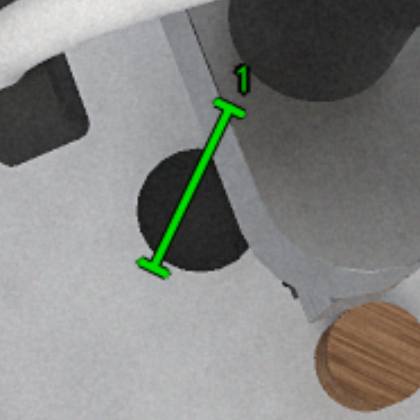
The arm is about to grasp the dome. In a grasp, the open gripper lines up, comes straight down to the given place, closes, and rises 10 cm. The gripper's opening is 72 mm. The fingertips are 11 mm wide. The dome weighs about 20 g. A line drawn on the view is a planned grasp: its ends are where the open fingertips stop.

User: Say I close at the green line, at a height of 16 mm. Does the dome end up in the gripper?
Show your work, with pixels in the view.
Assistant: Open fingertips: [153, 267] and [229, 108]
Way in: clear.
The fingers overlap it by 9 mm from their tips.
They meet a corner or a slope.
That's too steep for friction to hold.
Answer: No
